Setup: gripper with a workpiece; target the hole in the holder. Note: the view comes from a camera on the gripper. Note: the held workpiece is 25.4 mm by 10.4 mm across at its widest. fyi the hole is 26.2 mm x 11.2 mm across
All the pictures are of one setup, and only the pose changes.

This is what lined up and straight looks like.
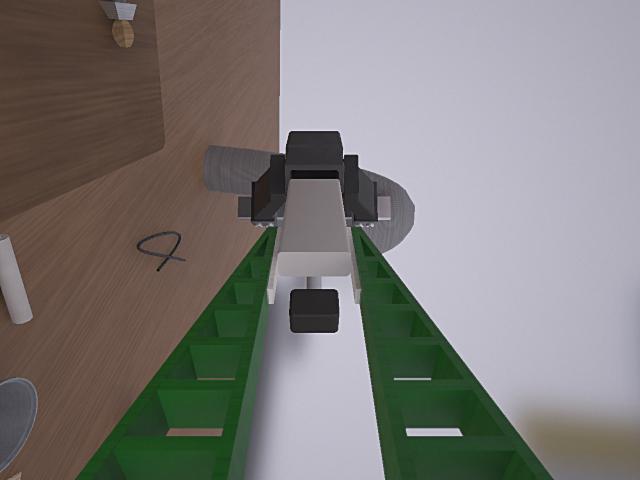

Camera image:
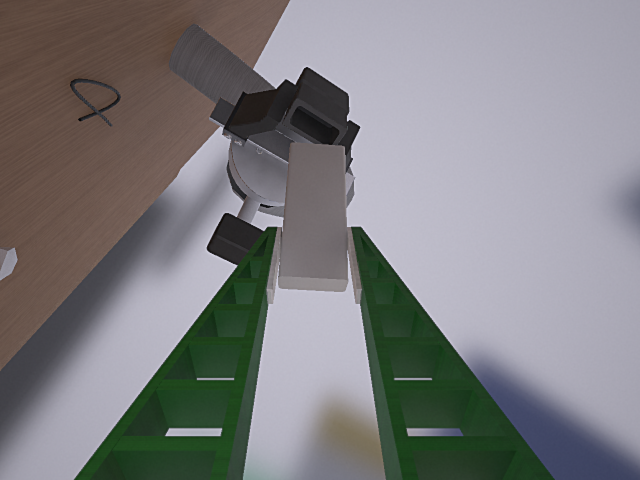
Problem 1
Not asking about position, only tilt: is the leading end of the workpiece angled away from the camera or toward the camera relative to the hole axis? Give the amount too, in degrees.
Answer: 20° toward
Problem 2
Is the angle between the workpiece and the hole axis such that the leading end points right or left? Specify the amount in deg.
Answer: 5° left
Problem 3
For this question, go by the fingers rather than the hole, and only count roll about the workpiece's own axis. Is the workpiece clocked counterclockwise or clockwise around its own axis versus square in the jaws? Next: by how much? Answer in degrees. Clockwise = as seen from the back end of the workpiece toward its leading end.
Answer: 4° clockwise
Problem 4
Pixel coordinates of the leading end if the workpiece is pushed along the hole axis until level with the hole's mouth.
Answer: (320, 129)

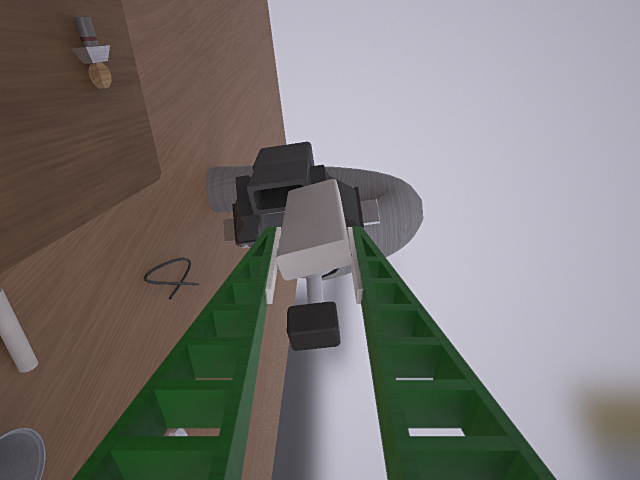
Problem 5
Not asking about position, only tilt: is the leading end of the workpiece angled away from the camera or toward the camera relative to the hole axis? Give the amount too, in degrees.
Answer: 3° away
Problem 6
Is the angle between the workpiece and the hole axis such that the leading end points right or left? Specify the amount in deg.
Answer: 0°
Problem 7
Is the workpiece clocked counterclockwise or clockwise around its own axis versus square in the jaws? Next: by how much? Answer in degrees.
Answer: 16° counterclockwise
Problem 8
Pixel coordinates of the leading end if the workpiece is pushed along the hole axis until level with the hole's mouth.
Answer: (314, 193)

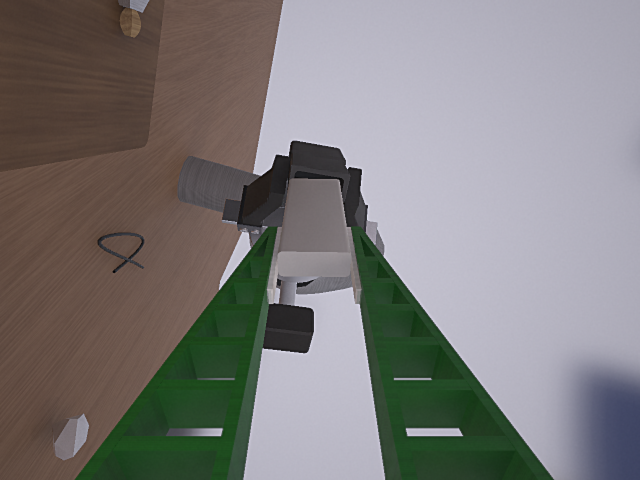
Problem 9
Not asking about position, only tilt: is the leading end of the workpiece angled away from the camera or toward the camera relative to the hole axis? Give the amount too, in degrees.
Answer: 5° toward
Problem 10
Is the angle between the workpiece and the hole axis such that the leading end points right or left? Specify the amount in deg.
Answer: 3° right
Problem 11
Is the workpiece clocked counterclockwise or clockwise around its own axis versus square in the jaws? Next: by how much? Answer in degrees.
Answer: 1° clockwise
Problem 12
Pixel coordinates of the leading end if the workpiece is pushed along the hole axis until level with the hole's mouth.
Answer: (313, 183)

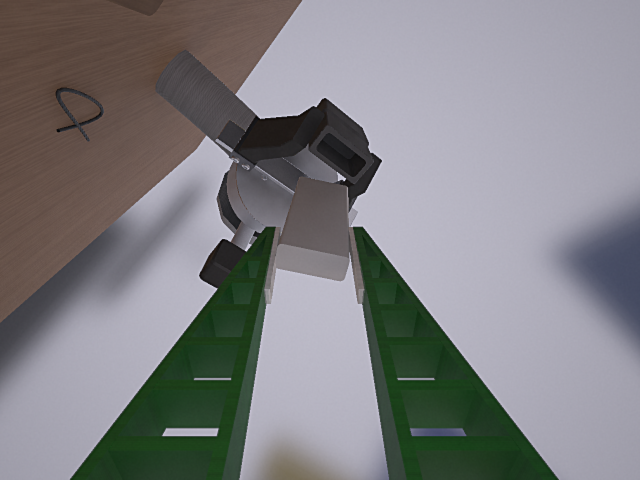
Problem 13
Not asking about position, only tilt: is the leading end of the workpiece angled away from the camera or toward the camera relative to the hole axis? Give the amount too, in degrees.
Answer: 2° away
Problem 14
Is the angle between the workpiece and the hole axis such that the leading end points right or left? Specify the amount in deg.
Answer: 4° right
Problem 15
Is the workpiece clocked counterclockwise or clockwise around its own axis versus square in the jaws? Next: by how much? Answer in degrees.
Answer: 11° clockwise
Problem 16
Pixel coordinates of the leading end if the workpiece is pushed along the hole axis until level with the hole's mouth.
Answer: (321, 181)

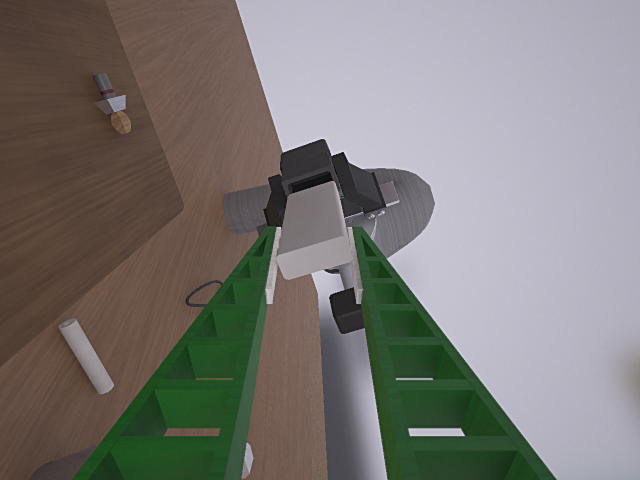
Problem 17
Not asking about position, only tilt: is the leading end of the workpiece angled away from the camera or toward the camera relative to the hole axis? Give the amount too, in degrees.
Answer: 3° away
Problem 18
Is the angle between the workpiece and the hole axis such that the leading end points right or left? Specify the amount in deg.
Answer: 3° right
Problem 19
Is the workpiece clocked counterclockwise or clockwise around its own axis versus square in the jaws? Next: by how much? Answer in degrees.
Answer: 18° counterclockwise
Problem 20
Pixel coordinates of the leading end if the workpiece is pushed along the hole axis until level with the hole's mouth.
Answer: (310, 180)

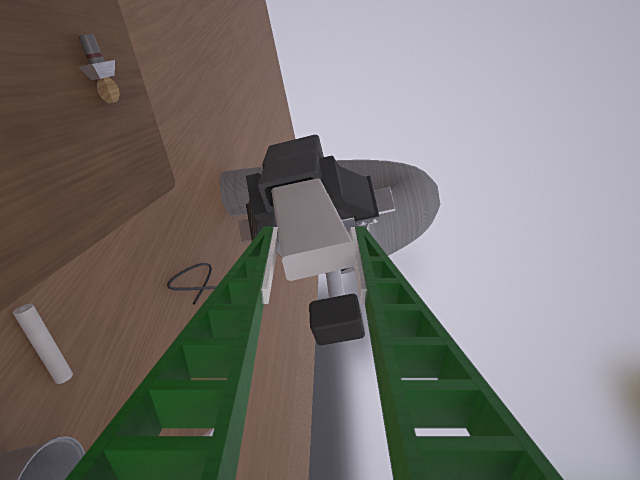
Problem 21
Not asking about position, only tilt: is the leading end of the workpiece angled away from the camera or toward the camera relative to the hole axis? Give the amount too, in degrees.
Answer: 4° away
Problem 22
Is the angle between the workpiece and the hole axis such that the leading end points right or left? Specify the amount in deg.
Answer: 8° left
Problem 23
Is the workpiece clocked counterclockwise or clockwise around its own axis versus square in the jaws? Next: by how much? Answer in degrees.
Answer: 10° counterclockwise
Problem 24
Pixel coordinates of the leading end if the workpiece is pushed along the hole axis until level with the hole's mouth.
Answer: (297, 190)

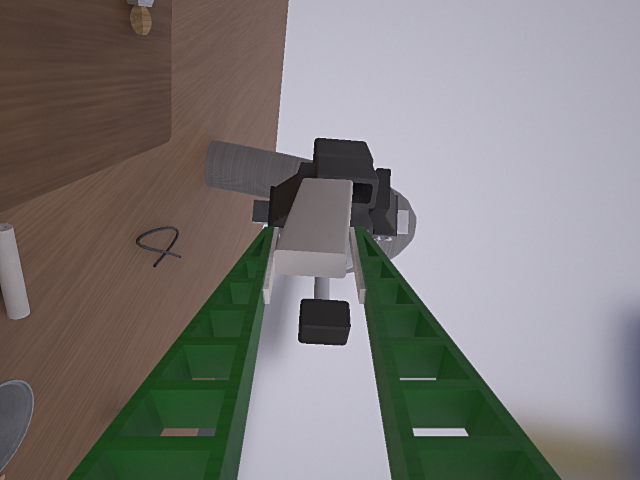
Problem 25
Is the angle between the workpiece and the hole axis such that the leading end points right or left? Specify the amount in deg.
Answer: 7° right
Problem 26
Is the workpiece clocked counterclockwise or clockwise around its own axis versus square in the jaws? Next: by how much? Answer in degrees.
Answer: 0°
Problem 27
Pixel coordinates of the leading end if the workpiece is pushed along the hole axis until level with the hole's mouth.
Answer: (327, 186)
